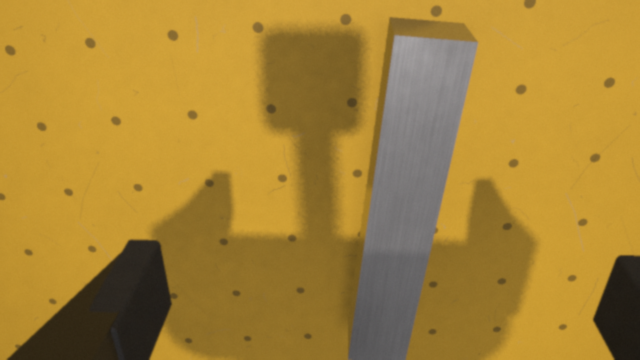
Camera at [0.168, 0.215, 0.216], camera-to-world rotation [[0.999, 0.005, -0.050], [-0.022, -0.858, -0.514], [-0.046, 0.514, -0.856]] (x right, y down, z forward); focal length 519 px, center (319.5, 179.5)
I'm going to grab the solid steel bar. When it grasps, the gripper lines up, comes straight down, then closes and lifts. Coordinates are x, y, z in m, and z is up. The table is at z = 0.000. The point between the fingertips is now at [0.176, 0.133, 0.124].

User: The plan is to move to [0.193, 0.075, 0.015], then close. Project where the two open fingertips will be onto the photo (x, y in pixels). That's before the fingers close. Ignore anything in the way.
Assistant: [292, 212] and [508, 218]

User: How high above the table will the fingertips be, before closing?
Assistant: 0.015 m

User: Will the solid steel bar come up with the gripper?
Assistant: Yes.

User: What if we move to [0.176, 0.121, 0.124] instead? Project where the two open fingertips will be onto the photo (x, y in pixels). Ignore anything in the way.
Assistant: [175, 309] and [590, 325]

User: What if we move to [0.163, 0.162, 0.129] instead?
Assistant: [68, 176] and [580, 190]

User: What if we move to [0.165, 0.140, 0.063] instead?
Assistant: [183, 132] and [491, 139]
